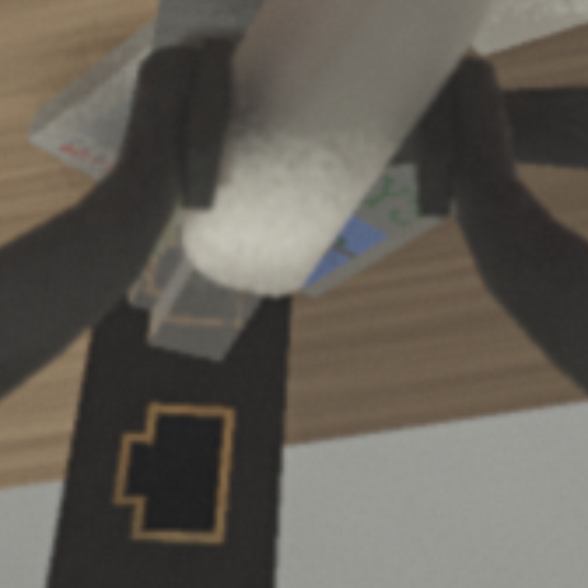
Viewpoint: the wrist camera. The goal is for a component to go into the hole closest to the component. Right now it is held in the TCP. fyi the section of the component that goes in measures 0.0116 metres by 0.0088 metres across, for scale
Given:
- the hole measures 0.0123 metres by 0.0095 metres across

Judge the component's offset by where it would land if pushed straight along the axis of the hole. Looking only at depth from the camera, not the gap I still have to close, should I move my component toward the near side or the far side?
Toward the near side.
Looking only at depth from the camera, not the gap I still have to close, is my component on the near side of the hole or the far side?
It's on the far side.
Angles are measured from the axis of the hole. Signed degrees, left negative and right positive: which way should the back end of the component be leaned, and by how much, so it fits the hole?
-17°
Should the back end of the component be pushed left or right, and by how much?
Left, 17°
